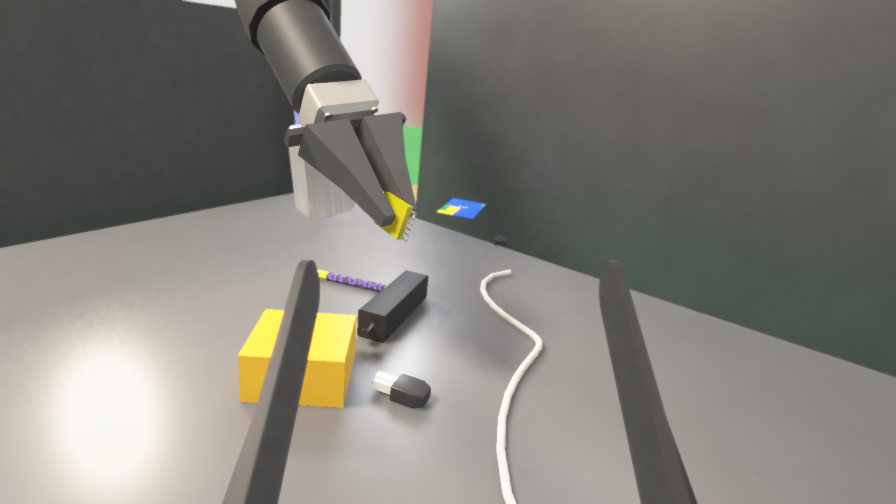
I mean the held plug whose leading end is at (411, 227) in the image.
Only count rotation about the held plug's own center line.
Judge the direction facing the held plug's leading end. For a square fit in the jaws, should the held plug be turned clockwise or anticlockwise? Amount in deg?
anticlockwise, 21°
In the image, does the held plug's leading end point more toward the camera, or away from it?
toward
